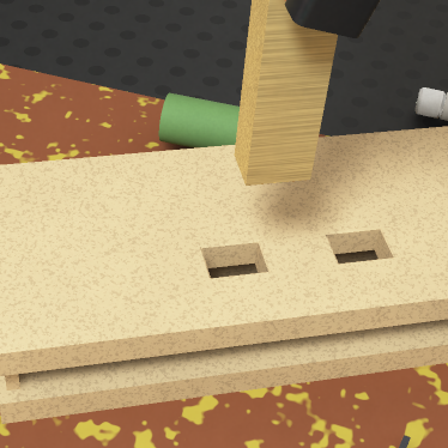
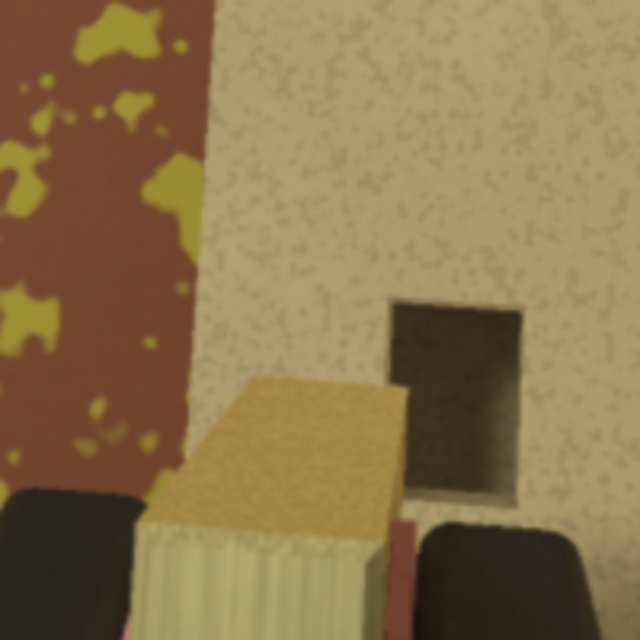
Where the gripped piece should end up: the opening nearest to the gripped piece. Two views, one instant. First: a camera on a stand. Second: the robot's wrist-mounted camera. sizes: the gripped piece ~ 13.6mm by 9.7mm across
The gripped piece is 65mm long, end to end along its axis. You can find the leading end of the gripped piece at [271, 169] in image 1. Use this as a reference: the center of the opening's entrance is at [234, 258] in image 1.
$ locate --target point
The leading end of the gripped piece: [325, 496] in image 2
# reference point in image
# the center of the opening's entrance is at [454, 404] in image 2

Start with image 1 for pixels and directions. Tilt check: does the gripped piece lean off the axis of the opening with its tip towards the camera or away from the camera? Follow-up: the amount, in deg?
0 degrees
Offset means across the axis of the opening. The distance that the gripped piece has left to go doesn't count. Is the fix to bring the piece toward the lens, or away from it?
Away from the lens, 6.7 mm.
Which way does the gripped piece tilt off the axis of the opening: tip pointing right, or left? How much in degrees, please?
0 degrees
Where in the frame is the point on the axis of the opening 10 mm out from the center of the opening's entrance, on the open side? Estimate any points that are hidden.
[238, 228]
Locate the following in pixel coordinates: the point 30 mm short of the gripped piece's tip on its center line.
[290, 43]
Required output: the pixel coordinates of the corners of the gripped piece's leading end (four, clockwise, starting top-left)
[238, 159], [294, 154], [305, 180], [247, 185]
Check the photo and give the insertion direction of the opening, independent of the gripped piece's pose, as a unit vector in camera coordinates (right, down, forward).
[-0.06, 0.69, 0.72]
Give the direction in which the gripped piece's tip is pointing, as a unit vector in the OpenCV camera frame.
[-0.06, 0.69, 0.72]
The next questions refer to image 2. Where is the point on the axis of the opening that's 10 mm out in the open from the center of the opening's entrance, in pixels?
[455, 419]
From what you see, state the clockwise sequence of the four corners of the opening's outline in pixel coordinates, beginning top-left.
[392, 302], [524, 311], [518, 510], [383, 499]
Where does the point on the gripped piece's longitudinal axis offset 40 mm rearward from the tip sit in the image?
[286, 611]
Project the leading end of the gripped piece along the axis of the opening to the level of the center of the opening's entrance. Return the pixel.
[345, 434]
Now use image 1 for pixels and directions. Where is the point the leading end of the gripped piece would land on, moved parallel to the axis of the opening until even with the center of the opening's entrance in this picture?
[254, 282]
